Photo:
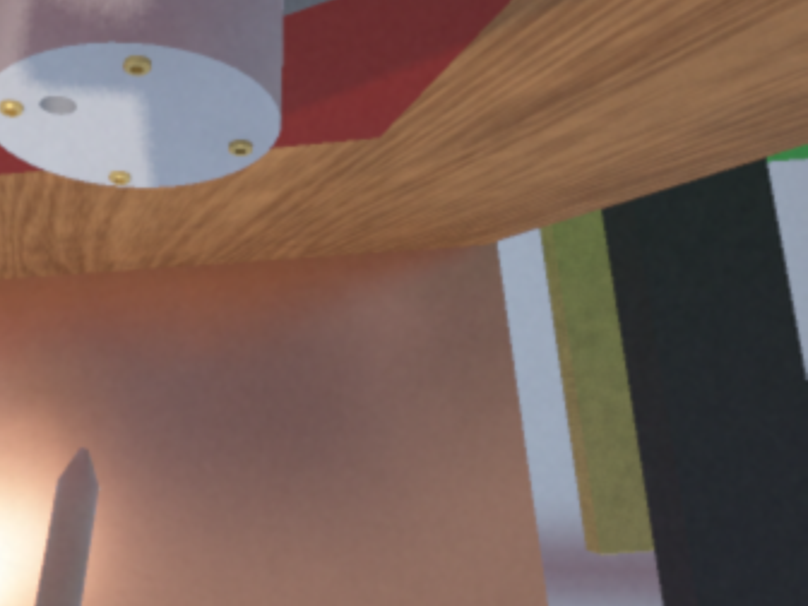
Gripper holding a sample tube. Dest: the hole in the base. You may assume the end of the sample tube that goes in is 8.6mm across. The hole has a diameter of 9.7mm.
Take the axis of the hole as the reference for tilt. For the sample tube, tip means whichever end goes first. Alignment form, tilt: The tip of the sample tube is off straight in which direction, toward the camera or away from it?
The tip is off straight by 18° away from the camera.
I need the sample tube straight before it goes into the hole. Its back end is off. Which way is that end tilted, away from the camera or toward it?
Toward the camera.
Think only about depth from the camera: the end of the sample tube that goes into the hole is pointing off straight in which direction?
Away from the camera
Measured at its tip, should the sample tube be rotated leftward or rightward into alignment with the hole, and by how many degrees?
Leftward, 5°
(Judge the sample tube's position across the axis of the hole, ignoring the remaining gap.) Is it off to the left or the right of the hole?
right
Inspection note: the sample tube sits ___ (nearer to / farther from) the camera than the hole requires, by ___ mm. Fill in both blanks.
Nearer to, 15.9 mm
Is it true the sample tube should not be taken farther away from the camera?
No
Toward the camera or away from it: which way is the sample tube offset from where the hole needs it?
Toward
